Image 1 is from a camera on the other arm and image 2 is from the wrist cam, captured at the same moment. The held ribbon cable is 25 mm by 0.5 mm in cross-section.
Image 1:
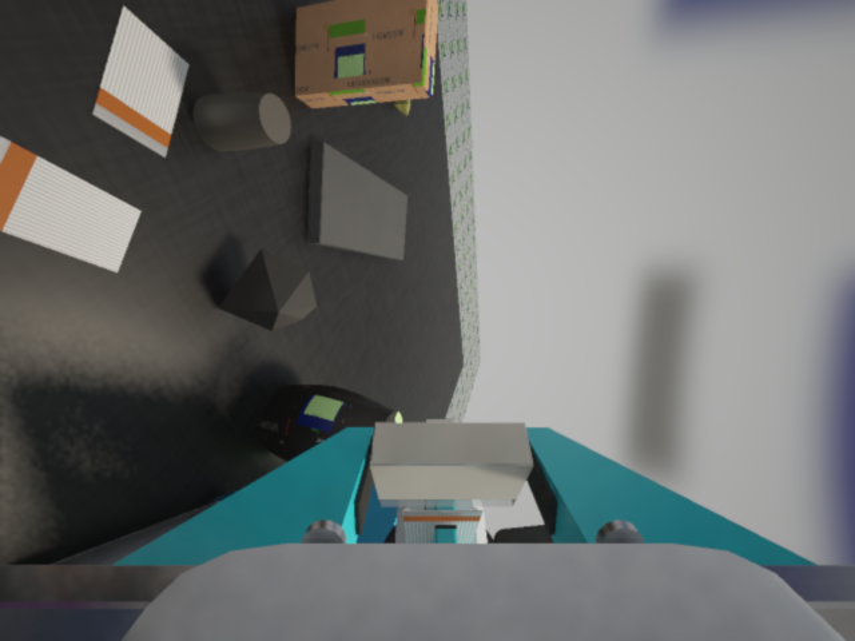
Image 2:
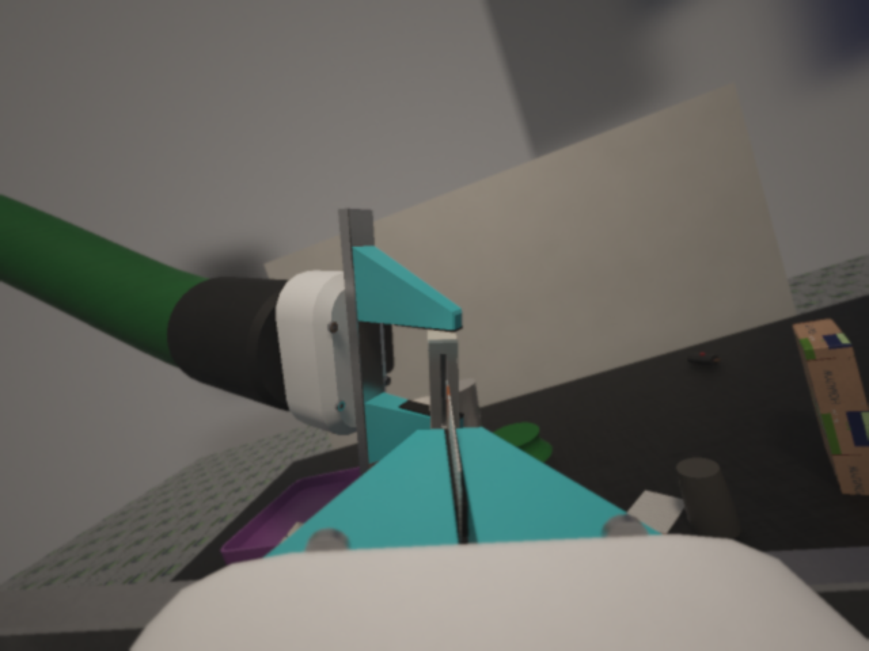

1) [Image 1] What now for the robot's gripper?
It's lined up and straight, so slide it straight in.
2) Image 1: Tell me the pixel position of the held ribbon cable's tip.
(442,510)
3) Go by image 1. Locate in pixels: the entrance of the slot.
(446,486)
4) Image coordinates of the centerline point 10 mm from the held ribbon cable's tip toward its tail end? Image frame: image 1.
(441,520)
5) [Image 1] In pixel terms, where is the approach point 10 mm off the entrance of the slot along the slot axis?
(445,499)
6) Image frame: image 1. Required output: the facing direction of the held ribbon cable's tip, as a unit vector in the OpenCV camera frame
[0.00, -0.70, -0.72]
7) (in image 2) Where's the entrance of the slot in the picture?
(444,391)
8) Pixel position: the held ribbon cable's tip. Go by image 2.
(447,421)
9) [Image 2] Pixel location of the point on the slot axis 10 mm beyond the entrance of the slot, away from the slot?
(445,404)
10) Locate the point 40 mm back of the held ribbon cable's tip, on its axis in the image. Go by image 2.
(459,527)
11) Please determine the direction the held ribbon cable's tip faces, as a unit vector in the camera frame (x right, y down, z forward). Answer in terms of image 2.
[-0.02, -0.23, 0.97]
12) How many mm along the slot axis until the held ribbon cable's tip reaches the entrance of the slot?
20.2 mm
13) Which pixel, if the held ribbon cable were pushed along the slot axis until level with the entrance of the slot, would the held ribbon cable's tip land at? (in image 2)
(444,392)
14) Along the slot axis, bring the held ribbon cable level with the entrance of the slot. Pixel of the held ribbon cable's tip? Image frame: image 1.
(444,487)
